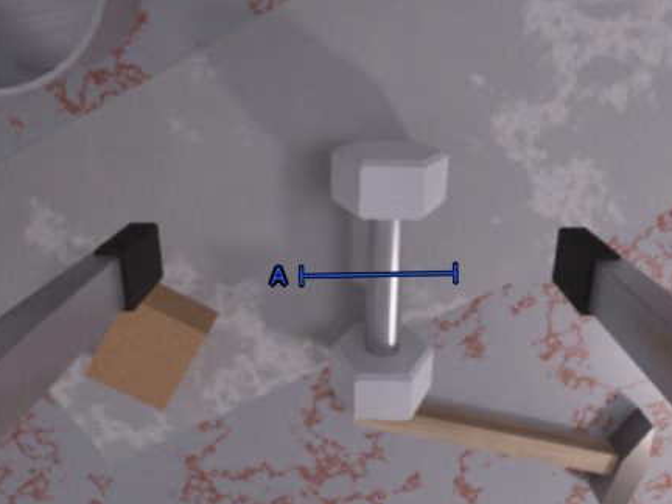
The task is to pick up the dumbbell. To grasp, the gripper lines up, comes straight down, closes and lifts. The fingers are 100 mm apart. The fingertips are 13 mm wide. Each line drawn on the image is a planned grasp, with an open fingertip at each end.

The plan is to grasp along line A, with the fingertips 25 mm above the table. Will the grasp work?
Yes.
